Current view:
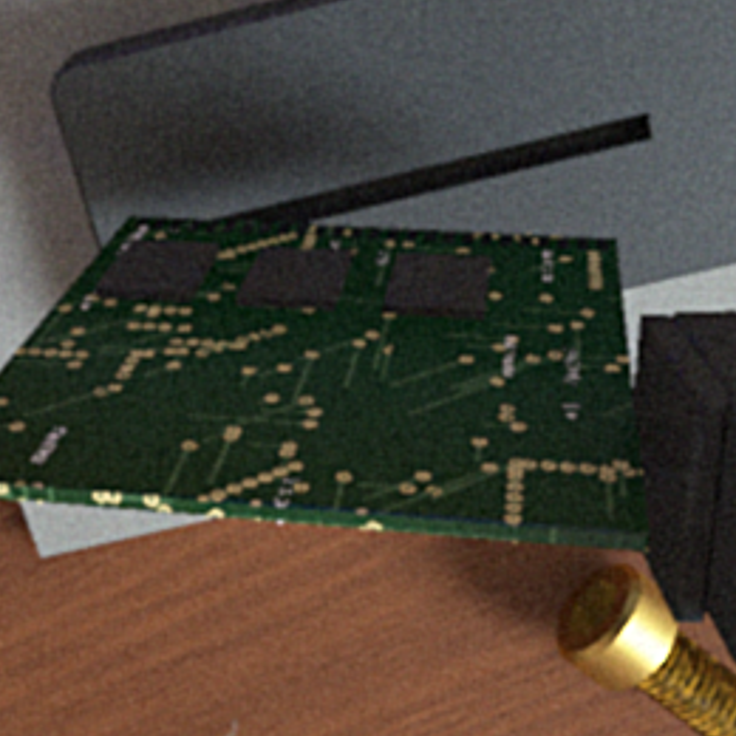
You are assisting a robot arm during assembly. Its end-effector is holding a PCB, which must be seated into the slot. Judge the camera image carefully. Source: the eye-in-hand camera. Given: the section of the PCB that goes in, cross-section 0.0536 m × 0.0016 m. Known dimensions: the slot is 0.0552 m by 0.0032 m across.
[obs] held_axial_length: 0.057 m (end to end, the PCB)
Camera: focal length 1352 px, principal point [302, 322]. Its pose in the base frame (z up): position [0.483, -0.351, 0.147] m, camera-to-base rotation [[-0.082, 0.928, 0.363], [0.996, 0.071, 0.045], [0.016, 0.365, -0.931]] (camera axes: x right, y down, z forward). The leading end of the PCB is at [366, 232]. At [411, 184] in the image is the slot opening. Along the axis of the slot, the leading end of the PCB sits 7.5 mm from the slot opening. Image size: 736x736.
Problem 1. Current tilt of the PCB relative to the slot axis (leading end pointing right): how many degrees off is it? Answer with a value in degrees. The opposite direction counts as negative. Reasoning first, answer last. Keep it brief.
Leading end at [366, 232]
50 mm back along its center line: [283, 461]
If it were straight, that would be at [406, 434]
The difference has a component of 126.8 px left
At about 13.14 px/mm, that's 126.8 / 13.14 = 9.6 mm
Its tail end leans asin(9.6 / 50) = 11° that way, so its leading end points right
Answer: 11
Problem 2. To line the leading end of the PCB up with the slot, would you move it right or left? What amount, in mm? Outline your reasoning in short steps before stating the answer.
Leading end at [366, 232], slot at [411, 184]
Gap along the axis ≈ 7.5 mm
Pushed straight in, it lands at [362, 213]
Its miss has a component of 54.5 px left
Scale that way ≈ 8.77 px/mm
Offset = 54.5 / 8.77 = 6.2 mm
Answer: right, 6.2 mm
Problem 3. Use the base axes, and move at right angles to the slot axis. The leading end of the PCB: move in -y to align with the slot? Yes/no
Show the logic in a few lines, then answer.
Move right ≈ 6.2 mm, along [-0.35, 0.94, 0.00]
Move away from the camera ≈ -1.8 mm, along [0.94, 0.35, 0.00]
y: 6.2 × 0.94 + -1.8 × 0.35 = 5.2 mm
Answer: no
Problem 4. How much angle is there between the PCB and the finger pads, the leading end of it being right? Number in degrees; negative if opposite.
11
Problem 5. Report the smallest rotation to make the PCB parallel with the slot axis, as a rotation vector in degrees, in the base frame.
[-10, -4, 0]
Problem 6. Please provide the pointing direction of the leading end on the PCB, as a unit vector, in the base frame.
[-0.07, 0.18, -0.98]
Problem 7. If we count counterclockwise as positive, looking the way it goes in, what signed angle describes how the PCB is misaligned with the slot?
-13°
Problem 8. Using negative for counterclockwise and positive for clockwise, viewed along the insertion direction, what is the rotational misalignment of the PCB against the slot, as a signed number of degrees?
+13°
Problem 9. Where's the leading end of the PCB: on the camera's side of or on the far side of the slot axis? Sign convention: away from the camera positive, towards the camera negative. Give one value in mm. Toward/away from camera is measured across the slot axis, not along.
1.8
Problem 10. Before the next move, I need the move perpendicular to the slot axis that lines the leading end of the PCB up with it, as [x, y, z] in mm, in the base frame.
[-3.9, 5.2, 0.0]
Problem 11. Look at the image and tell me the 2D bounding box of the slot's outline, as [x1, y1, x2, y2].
[173, 112, 652, 253]
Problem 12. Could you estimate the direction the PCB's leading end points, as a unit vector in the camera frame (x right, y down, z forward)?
[0.17, -0.41, 0.90]
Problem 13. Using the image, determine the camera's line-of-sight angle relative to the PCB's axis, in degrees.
22°
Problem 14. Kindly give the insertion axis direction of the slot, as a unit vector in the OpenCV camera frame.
[-0.02, -0.37, 0.93]
